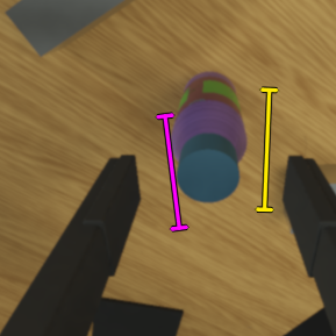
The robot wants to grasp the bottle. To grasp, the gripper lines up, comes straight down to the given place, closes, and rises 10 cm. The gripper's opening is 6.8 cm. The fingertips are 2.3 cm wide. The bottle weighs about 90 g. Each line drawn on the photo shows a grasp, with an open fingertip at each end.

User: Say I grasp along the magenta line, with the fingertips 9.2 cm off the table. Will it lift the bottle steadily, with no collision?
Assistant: No.
